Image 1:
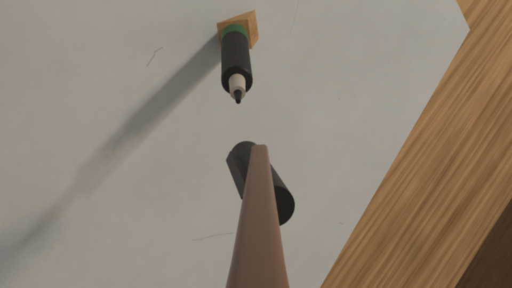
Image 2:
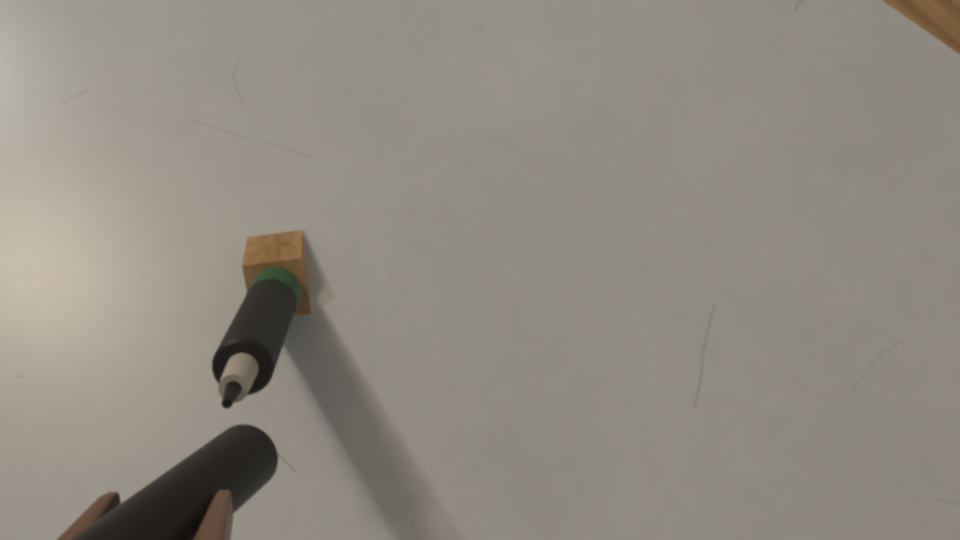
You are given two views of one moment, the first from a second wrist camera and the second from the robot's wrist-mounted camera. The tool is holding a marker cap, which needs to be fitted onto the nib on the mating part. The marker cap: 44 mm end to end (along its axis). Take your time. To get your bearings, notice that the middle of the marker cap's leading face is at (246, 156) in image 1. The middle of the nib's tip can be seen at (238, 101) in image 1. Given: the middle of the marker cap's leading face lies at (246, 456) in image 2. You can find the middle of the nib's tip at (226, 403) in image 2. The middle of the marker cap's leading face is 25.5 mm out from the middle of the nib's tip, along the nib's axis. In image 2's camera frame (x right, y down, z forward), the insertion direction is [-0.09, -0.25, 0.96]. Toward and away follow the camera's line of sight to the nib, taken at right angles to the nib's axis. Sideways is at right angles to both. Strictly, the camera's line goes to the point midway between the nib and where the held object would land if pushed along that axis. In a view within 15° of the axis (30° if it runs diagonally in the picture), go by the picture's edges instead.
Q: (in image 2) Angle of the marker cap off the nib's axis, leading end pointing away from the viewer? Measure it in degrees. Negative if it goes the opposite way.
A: 0
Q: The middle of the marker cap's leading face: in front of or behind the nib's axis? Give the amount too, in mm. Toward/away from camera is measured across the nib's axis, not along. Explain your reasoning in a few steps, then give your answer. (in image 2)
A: Image 2: leading end at (246, 456), nib at (226, 403)
Image 1: leading end at (246, 156), nib at (238, 101)
Let g be the gap along the axis, d the offset away from image 2's camera, and s the offset to the right in image 2
s ≈ 6.1 mm
In image 2 it looks 6.2 mm out along the axis: 0.41 g + 0.91 d - 0.04 s = 6.2
In image 1 it looks 17.2 mm out along the axis: 0.41 g - 0.38 d + 0.83 s = 17.2
Solving: g = 25.5 mm, d = -4.4 mm
Answer: 4.4 mm in front
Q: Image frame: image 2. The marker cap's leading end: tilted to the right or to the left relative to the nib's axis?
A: right
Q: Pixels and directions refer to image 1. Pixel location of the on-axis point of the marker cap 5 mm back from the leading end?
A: (248, 161)
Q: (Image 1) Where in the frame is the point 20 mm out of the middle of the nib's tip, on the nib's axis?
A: (239, 127)
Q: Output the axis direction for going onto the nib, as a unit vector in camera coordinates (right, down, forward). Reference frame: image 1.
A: [-0.06, -0.48, 0.87]
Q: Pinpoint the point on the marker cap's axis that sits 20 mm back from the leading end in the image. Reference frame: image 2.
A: (186, 504)
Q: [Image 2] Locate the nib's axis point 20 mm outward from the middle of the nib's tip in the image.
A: (205, 452)
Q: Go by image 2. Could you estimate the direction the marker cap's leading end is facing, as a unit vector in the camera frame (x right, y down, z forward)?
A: [0.17, -0.14, 0.98]
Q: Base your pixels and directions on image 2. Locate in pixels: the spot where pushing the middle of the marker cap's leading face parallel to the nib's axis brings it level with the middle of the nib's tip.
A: (268, 393)
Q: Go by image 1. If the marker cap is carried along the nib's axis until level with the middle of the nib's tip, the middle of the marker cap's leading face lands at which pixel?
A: (243, 120)
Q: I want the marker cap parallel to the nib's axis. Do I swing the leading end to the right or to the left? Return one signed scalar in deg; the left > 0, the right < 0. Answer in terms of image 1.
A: -7
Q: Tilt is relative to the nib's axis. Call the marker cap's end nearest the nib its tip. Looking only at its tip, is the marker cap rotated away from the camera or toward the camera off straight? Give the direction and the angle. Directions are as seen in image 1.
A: Away from the camera, 14°
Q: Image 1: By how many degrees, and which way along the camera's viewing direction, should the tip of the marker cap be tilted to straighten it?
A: 14° toward the camera
